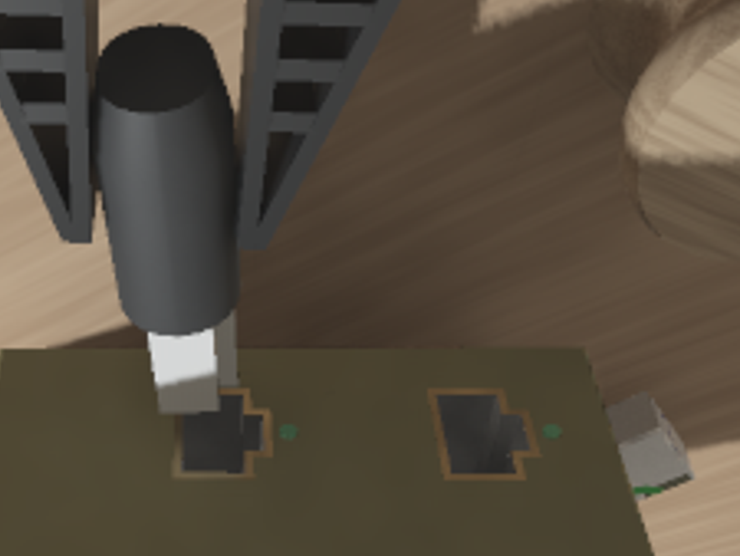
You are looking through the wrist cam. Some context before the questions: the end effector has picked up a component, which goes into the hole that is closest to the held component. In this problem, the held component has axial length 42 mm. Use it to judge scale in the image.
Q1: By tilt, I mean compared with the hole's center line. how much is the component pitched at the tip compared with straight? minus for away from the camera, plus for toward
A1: -8.6°
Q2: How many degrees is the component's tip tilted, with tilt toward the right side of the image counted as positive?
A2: 3.6°
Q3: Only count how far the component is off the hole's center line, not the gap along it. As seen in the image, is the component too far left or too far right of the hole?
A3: Too far left
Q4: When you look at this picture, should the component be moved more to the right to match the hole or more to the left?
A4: right
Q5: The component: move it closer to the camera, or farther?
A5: Closer
